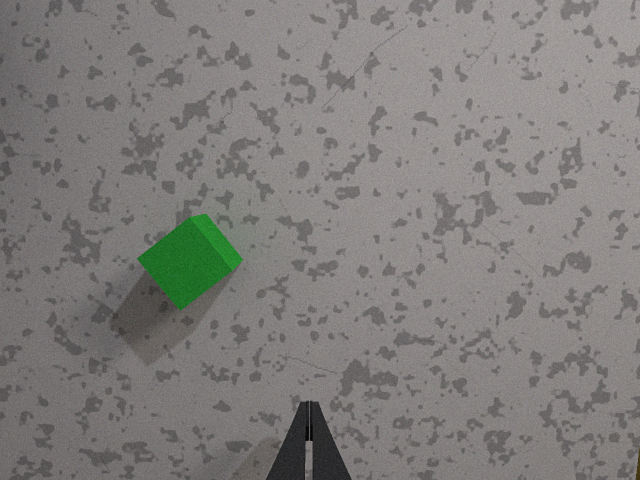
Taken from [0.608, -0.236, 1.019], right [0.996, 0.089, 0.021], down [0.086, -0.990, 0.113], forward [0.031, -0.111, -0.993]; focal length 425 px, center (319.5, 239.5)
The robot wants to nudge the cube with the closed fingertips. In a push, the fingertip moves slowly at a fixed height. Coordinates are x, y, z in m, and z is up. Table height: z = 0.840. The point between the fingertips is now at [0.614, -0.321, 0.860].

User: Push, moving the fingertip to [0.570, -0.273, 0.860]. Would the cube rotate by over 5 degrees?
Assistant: No.

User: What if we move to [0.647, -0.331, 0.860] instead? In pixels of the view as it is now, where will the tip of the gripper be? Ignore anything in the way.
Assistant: [387, 437]

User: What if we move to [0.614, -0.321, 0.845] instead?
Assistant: [308, 389]
